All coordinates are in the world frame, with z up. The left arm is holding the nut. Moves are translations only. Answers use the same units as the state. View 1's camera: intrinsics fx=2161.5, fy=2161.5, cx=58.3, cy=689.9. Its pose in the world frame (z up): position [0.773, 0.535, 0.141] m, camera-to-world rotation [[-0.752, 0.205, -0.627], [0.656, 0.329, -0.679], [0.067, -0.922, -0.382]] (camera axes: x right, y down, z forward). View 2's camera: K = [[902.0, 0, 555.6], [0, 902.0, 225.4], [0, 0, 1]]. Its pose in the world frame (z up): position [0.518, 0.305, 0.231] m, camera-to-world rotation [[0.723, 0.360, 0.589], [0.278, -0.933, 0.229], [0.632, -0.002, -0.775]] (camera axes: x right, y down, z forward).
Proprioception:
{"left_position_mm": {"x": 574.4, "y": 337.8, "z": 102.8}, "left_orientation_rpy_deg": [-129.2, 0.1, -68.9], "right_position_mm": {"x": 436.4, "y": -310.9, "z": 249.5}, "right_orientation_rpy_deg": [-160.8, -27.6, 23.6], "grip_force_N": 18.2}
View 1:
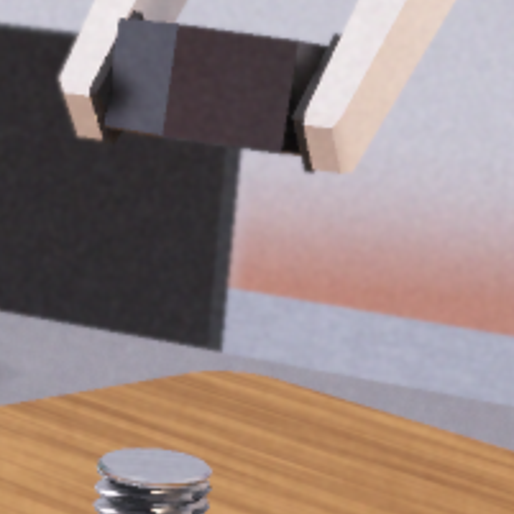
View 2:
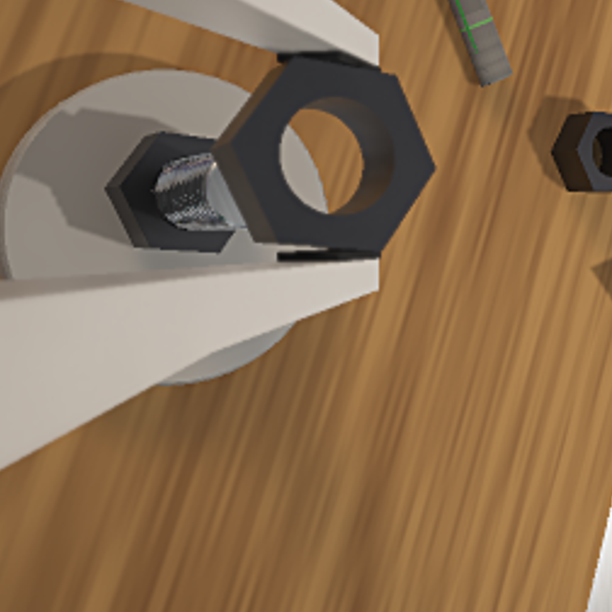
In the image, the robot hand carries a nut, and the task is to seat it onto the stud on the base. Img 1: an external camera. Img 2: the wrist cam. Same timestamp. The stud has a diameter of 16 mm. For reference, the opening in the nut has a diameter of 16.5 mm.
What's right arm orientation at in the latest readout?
[-160.8, -27.6, 23.6]

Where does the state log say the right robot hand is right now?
{"x": 436.4, "y": -310.9, "z": 249.5}

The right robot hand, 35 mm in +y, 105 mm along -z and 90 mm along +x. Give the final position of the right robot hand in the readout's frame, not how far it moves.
{"x": 526.4, "y": -275.9, "z": 144.5}

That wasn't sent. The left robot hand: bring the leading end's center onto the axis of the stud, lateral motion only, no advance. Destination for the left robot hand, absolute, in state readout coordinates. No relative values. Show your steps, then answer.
Now at {"x": 574.4, "y": 337.8, "z": 102.8}
Move by {"x": 6.2, "y": 0.0, "z": 0.0}
x: 574.4 + 6.2 = 580.6
y: 337.8 + 0.0 = 337.8
z: 102.8 + 0.0 = 102.8
=> {"x": 580.6, "y": 337.8, "z": 102.8}
